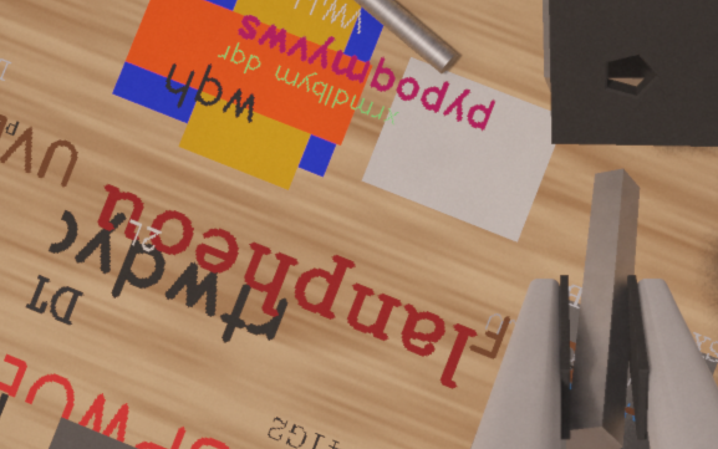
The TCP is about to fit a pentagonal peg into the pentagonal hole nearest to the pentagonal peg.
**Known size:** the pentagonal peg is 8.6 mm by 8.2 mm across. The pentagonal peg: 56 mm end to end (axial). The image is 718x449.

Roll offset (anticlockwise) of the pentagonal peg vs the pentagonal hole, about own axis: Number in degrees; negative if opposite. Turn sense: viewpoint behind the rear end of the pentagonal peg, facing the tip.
-1
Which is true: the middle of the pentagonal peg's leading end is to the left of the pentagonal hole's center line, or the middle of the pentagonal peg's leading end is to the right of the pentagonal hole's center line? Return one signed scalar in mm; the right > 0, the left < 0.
-2.8
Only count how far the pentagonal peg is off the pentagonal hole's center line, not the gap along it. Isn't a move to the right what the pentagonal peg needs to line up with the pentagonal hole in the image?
Yes
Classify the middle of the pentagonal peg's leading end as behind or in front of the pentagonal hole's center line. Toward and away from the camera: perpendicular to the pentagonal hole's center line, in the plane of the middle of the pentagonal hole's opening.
Behind
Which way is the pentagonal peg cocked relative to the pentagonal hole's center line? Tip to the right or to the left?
Right
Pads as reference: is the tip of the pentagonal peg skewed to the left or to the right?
Right
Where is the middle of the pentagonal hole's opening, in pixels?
(629, 76)
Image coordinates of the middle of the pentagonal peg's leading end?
(614, 186)
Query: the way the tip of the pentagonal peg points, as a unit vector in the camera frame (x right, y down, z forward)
[0.10, -0.64, 0.76]
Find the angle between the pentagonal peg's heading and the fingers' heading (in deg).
19°
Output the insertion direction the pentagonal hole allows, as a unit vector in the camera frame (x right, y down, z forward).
[0.04, -0.64, 0.77]
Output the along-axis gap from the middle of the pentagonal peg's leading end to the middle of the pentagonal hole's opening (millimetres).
30.4 mm
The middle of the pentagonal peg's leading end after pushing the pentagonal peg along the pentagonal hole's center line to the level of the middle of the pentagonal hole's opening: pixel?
(615, 85)
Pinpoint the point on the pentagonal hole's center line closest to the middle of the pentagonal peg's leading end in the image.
(630, 176)
